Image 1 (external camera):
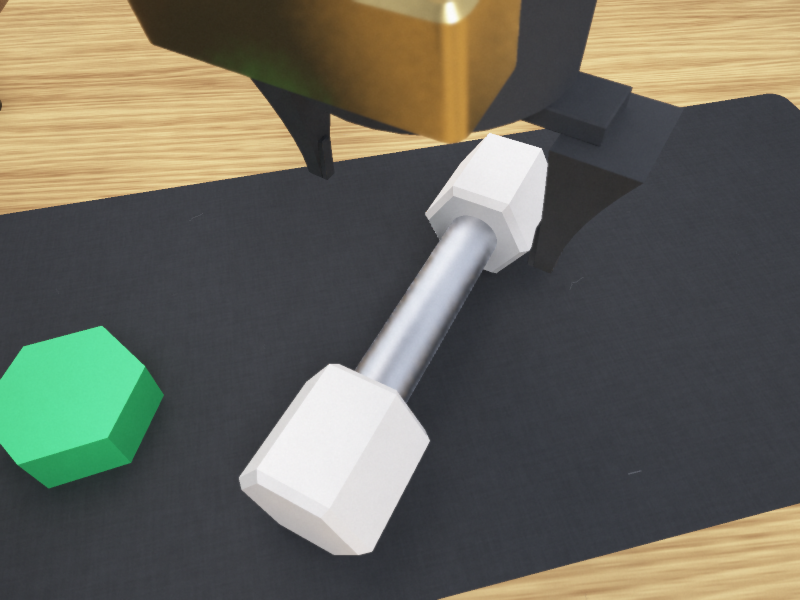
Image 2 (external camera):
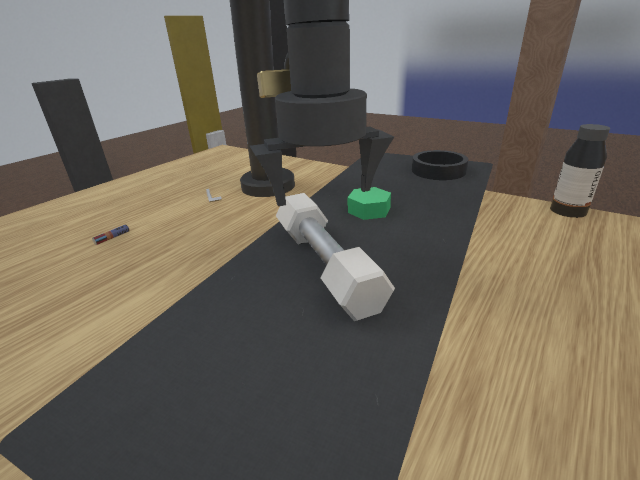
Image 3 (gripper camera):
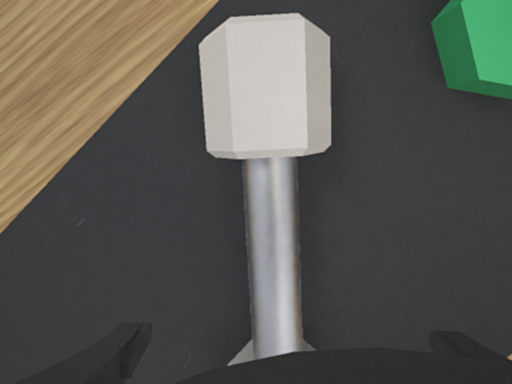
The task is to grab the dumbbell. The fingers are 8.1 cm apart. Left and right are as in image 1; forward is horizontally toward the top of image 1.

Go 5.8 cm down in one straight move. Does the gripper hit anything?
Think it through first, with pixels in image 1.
Path of the gripper's tip: (424, 216) to (421, 313)
Height above the table: 7.8 cm to 2.1 cm
Nothing is in the way.
Answer: No
